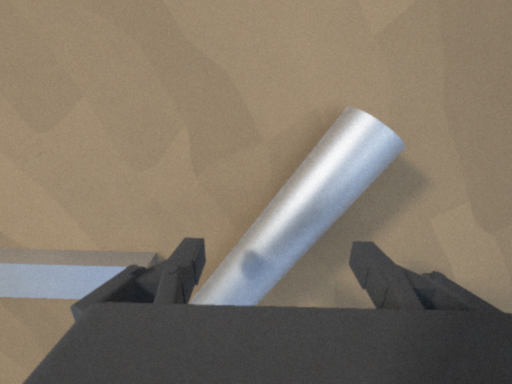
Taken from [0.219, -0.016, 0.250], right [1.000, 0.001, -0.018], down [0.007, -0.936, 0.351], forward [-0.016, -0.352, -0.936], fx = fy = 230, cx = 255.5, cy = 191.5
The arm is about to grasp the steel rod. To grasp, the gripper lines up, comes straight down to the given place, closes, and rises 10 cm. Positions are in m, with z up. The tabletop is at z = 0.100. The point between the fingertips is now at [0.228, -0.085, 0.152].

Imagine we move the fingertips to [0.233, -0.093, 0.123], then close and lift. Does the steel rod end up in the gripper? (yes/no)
no

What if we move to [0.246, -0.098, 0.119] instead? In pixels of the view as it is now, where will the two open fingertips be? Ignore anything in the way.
[244, 238] and [356, 240]

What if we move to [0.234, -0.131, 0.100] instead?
[232, 261] and [325, 263]
